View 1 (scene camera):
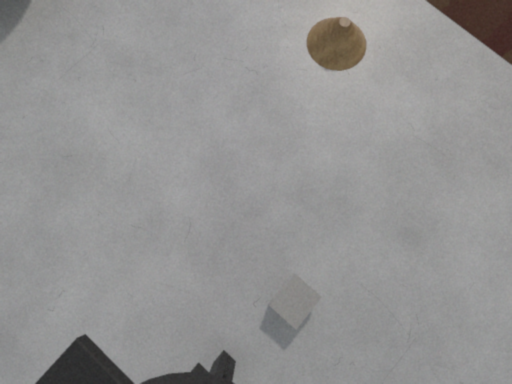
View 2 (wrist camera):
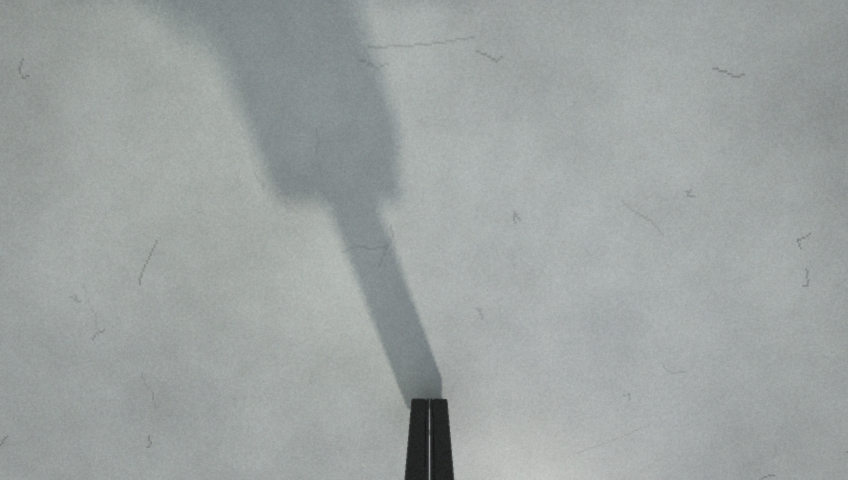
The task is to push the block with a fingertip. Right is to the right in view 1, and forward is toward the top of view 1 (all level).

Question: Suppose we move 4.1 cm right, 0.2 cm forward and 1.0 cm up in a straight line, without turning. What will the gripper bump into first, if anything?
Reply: Nothing
